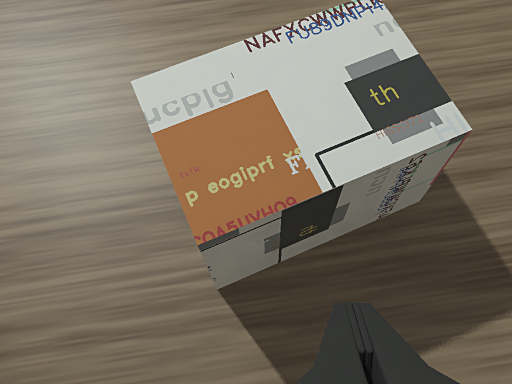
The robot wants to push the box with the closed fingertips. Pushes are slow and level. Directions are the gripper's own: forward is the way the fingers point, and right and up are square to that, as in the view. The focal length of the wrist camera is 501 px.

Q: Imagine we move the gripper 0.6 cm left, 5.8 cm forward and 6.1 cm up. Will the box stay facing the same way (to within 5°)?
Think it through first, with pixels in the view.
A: The push goes from [350, 322] to [314, 69].
In the view, it goes mostly up.
The center of mass is at [292, 148]. Projected to the push's height, it's at [295, 117].
The push's line passes right of the center of mass.
Pushing up, right of the center of mass, turns it counterclockwise.
Answer: No.

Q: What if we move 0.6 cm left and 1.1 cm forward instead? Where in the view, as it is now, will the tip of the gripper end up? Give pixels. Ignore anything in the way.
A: [325, 299]

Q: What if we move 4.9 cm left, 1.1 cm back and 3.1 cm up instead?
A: [154, 238]

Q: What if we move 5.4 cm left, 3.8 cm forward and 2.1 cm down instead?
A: [179, 309]

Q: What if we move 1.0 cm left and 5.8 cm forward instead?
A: [300, 232]
